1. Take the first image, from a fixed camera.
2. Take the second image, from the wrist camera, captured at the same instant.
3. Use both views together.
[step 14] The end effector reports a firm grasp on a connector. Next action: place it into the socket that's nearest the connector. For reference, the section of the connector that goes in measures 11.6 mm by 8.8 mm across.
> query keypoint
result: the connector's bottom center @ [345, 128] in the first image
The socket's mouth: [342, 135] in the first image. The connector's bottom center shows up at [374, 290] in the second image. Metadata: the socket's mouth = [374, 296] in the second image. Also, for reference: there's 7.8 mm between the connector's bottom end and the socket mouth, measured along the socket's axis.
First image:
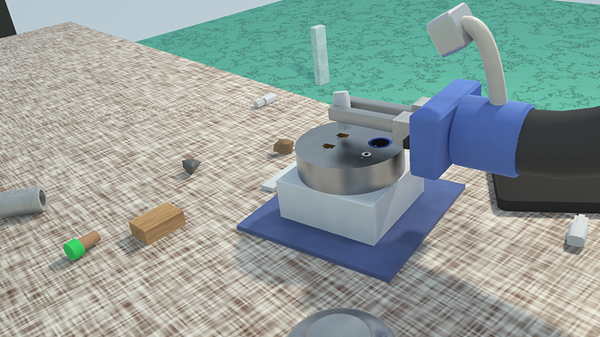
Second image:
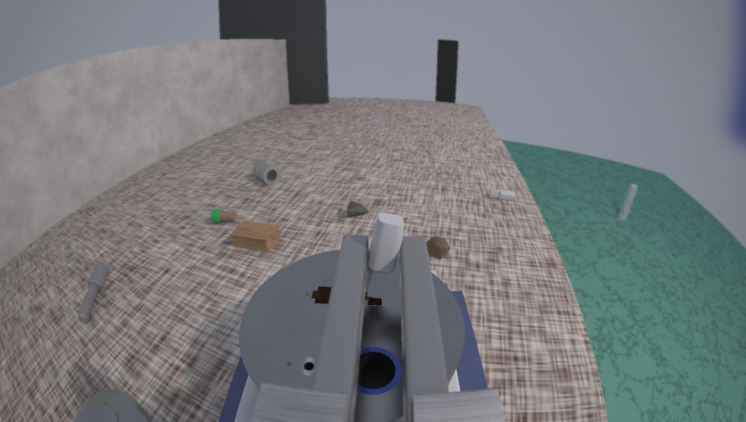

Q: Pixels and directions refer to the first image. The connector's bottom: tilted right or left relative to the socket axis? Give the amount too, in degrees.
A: 3.5° right
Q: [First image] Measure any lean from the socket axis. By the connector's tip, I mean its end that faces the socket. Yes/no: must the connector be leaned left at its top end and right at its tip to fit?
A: no
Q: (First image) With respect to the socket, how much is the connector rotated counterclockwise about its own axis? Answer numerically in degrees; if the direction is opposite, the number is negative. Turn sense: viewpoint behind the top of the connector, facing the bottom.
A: -1.3
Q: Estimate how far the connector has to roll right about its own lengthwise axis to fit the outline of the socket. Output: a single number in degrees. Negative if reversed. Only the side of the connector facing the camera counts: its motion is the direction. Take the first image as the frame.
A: 1.3
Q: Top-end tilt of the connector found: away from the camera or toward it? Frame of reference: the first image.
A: The top end is tilted 15.4° away from the camera.
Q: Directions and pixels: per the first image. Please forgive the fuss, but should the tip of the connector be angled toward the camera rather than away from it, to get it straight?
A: No
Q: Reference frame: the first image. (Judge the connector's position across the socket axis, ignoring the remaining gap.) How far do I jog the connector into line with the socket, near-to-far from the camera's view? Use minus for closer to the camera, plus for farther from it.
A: +2 mm
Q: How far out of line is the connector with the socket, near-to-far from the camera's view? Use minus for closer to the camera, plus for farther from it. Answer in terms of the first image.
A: -2 mm
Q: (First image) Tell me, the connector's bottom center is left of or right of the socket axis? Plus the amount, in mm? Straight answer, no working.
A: 3 mm right
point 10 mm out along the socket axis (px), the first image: [342, 126]
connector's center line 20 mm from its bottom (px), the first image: [342, 109]
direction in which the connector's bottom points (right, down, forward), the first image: [0.15, 0.96, 0.22]
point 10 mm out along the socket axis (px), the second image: [374, 282]
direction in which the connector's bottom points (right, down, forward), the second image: [-0.19, 0.93, 0.31]
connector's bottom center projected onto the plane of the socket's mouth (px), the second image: [374, 301]
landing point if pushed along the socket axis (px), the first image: [345, 135]
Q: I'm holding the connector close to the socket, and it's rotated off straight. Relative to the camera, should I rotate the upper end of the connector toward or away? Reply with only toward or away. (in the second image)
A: toward
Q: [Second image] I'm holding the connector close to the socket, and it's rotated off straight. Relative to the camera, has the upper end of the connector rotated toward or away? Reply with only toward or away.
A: away
